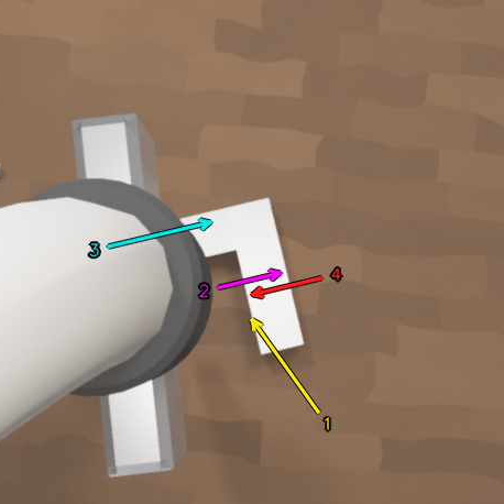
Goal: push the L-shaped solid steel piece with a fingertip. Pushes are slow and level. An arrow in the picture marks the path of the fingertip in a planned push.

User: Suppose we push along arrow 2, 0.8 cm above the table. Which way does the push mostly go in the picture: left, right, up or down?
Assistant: right

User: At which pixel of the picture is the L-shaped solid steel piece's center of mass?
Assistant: (248, 265)

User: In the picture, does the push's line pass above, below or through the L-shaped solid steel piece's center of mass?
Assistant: Below it

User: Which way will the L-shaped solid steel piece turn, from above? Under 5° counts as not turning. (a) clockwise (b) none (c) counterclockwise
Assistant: c
